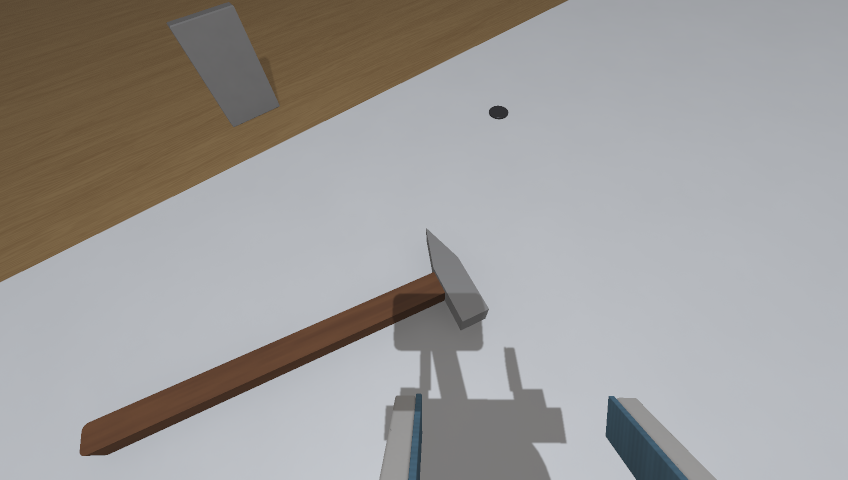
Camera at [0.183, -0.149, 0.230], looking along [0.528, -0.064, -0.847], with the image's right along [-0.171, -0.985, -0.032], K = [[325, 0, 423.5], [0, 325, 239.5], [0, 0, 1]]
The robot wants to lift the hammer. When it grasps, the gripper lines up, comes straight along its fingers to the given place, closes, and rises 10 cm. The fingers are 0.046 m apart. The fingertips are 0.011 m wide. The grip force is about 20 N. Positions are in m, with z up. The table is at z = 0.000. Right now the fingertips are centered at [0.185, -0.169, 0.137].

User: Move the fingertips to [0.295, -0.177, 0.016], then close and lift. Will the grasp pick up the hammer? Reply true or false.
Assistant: true

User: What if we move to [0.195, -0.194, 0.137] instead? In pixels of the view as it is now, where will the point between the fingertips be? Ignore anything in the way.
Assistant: [590, 359]

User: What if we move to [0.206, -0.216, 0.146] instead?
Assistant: [663, 291]

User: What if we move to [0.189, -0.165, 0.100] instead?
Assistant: [478, 413]

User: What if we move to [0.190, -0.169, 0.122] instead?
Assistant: [498, 401]

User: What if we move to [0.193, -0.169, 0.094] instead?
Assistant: [484, 401]

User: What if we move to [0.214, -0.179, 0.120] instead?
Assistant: [505, 319]
